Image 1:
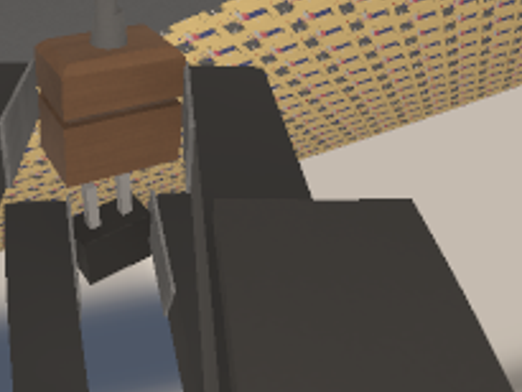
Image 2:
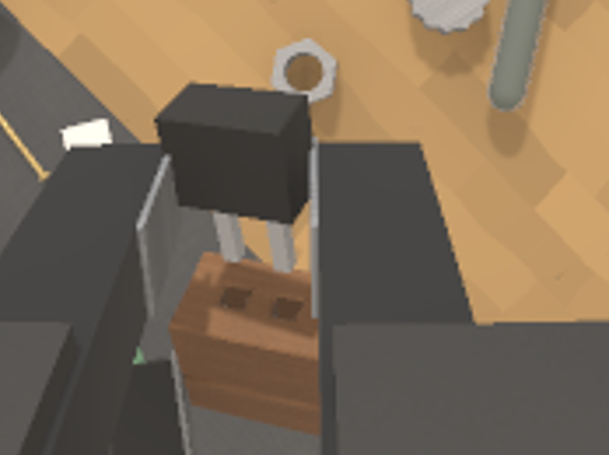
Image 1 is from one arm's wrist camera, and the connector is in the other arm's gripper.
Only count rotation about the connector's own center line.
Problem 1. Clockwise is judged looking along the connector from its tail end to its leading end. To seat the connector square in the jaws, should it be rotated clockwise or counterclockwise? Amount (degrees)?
21.9° counterclockwise
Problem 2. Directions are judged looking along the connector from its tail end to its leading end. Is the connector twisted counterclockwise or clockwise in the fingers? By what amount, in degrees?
21.9° clockwise
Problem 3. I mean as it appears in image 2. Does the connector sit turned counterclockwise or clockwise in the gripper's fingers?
clockwise
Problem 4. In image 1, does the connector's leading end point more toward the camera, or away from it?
toward
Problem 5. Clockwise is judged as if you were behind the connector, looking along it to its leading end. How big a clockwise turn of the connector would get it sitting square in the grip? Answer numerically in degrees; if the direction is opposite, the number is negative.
-21.9
